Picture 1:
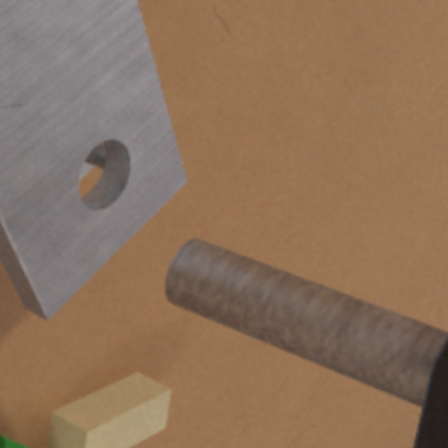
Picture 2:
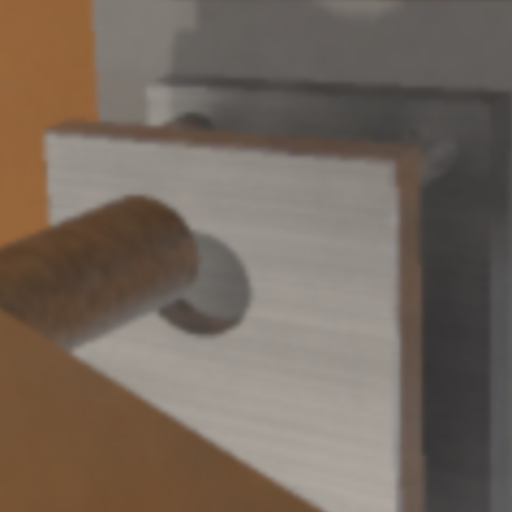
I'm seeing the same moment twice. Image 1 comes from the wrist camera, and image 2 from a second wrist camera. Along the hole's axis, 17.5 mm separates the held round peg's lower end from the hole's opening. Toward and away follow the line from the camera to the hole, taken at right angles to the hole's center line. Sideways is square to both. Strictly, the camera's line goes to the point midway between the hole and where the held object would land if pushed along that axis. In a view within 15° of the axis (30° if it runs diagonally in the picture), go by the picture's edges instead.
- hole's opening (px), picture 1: (105, 175)
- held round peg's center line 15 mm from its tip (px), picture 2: (50, 292)
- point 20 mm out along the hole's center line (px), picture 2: (93, 343)

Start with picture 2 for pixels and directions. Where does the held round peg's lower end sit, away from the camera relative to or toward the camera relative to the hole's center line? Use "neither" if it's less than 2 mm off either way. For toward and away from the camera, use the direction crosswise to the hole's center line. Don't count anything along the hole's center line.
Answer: toward

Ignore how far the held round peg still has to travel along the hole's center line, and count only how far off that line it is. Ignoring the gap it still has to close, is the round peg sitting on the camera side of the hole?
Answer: Yes
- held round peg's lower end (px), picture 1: (186, 271)
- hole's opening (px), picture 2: (194, 283)
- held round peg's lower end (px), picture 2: (144, 250)
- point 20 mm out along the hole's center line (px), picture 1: (204, 215)
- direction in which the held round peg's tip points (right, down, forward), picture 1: [-0.86, -0.30, 0.42]
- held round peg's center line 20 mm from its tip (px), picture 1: (298, 315)

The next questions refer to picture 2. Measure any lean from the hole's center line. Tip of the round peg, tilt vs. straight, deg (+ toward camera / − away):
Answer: 2°

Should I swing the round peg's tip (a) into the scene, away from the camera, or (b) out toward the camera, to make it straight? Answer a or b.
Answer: a
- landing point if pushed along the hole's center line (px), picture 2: (232, 201)

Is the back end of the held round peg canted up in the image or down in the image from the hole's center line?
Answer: up

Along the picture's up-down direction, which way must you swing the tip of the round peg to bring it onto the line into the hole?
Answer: Upward
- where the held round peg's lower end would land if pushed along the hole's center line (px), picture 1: (103, 234)
